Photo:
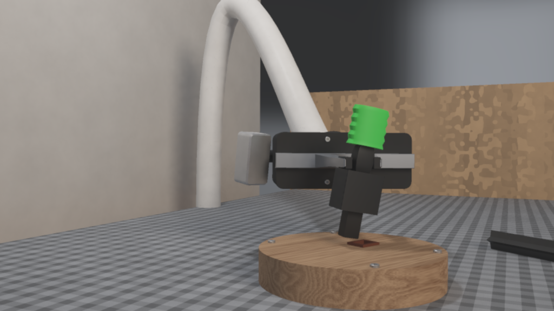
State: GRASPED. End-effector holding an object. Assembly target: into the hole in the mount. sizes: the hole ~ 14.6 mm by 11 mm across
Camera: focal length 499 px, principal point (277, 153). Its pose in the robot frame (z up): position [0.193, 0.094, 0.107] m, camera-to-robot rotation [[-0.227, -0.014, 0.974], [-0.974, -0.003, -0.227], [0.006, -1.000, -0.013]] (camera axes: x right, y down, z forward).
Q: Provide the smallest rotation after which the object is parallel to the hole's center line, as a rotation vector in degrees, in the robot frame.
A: [-10, 1, 0]

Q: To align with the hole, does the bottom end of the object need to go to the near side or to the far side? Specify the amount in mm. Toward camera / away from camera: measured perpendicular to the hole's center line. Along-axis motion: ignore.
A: Hard to tell from this view: probably between 10.0 mm to the near side and 9.0 mm to the far side. A closer look or another angle would help.

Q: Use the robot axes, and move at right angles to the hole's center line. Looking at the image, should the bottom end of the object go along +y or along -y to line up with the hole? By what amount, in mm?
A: -y, 13.2 mm

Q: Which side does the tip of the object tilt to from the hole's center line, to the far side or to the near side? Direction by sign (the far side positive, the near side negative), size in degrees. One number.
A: -3

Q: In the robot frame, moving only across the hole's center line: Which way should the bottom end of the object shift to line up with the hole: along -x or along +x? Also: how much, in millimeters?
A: -x, 1.1 mm

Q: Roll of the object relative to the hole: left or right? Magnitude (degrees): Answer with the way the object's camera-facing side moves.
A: Can't tell exactly from this view: probably between 23° left and 5° right. A closer look or another angle would help.

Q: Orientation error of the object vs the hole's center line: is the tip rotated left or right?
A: Left

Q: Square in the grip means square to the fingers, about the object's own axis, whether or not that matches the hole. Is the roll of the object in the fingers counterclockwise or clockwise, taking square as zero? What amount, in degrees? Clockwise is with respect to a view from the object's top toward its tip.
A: Hard to tell from this view: probably between 2° clockwise and 26° counterclockwise. I'd look again from closer, or from another side.

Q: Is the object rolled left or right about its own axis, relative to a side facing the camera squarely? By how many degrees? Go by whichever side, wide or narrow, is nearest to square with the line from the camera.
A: Unclear from this view: probably between 14° right and 42° right. I'd look again from closer, or from another side.
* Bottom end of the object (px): (347, 236)
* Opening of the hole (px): (363, 242)
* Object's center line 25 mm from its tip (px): (353, 207)
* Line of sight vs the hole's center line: 79°
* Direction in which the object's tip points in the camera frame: [-0.18, 0.98, -0.01]
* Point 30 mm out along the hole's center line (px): (363, 206)
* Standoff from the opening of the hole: 4.6 mm
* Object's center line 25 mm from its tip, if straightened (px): (348, 206)
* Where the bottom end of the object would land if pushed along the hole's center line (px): (347, 242)
